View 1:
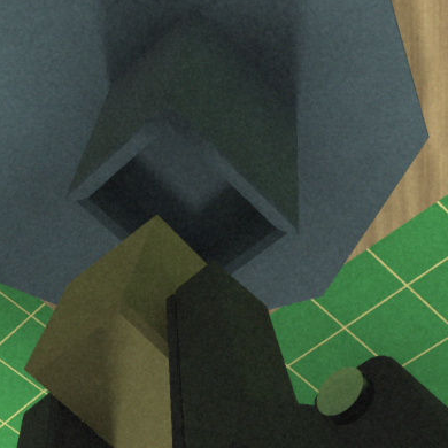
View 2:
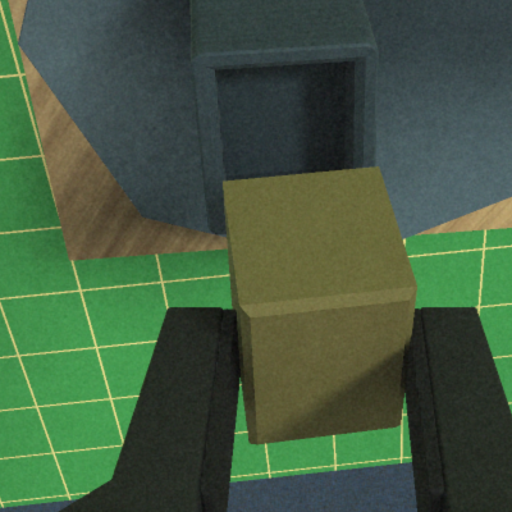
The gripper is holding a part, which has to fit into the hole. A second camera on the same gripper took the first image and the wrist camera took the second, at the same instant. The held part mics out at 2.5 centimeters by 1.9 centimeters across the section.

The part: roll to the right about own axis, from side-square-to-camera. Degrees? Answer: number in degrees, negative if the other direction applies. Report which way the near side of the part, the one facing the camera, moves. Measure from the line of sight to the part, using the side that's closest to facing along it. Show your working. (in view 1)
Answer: Across its leading end, its midline runs from (117, 251) to (223, 354)
Square to the camera, that would run from (98, 278) to (245, 329)
So it's rolled about 31° to the right
Answer: 31

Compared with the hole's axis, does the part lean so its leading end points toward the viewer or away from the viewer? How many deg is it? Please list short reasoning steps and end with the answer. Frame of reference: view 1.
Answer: If it were straight, the part would be seen about 37° from end-on
It's seen about 37° from end-on
Its back end leans 37 - 37 = 0°
Answer: 0°

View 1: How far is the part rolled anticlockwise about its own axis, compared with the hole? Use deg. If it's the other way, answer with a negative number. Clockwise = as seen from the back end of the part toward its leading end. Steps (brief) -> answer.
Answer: Across its leading end, its midline runs from (117, 251) to (223, 354)
Matched to the hole, that would run from (116, 251) to (224, 353)
So it's rolled about 1° clockwise
Answer: -1

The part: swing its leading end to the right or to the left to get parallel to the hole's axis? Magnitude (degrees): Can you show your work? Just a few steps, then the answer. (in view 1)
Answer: Leading end at (171, 303)
20 mm back along its center line: (141, 392)
If it were straight, that would be at (155, 395)
The difference has a component of 14.3 px to the left
At about 7.73 px/mm, that's 14.3 / 7.73 = 1.8 mm
Its back end leans asin(1.8 / 20) = 5° that way, so its leading end points to the right
Answer: Left, 5°
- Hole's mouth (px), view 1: (180, 216)
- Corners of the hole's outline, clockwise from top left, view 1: (86, 201), (168, 128), (276, 232), (192, 294)
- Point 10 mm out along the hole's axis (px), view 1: (174, 249)
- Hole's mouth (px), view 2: (288, 146)
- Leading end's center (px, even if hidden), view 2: (300, 243)
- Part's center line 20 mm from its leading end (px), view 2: (325, 362)
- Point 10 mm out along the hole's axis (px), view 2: (294, 186)
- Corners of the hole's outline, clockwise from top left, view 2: (214, 74), (356, 65), (353, 210), (228, 219)
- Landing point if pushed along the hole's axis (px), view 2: (286, 140)
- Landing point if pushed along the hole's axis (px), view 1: (186, 219)

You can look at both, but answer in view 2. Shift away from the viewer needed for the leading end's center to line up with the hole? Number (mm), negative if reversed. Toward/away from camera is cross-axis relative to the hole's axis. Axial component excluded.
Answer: 1.1

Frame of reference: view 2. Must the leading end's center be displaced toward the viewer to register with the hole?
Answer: No
